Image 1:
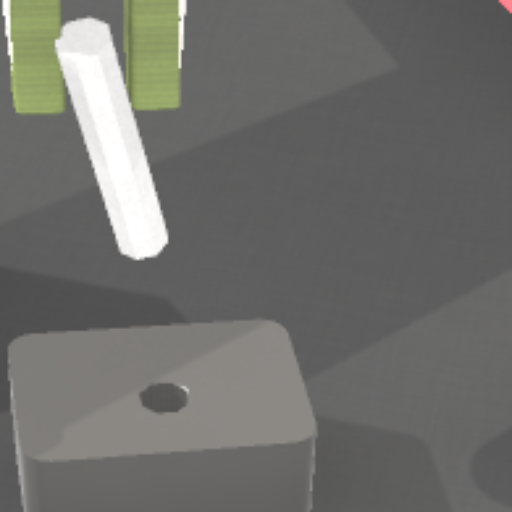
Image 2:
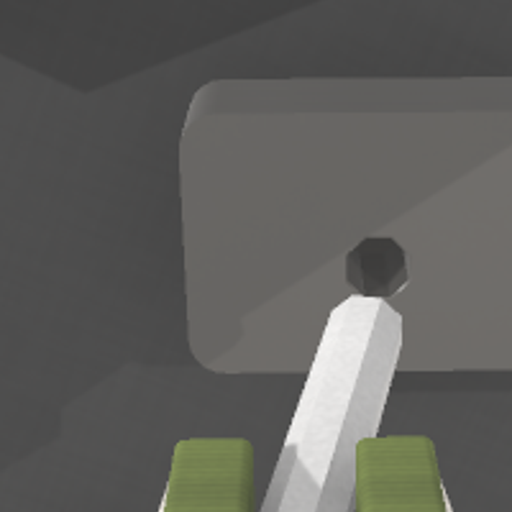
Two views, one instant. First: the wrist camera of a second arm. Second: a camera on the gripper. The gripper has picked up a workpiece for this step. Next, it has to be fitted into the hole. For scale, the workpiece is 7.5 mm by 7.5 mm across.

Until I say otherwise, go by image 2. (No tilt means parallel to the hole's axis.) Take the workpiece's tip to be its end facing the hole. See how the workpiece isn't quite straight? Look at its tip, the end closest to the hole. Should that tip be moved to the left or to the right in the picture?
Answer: Left

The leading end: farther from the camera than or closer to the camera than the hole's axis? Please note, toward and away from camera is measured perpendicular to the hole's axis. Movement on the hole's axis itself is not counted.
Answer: closer

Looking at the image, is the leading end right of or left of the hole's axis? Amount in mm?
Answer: 2 mm left

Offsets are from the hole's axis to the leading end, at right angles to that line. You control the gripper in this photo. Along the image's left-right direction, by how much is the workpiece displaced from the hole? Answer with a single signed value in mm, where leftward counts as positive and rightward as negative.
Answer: +2 mm

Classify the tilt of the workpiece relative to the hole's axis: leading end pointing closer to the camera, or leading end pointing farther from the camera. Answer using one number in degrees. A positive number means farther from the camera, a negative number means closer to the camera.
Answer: -11

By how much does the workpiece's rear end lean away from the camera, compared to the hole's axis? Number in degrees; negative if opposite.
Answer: 11
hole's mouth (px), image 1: [164, 396]
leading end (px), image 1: [143, 239]
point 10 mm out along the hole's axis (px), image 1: [164, 346]
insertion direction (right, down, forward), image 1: [-0.08, 0.71, 0.70]
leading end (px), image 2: [367, 326]
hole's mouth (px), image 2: [378, 268]
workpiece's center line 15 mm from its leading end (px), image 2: [339, 414]
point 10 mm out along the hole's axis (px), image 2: [382, 298]
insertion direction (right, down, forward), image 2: [-0.02, -0.44, 0.90]
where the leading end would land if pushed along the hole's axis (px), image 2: [356, 240]
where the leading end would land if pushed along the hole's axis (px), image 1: [145, 384]

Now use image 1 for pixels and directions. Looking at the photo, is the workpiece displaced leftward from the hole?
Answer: Yes

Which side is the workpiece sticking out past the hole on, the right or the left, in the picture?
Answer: left
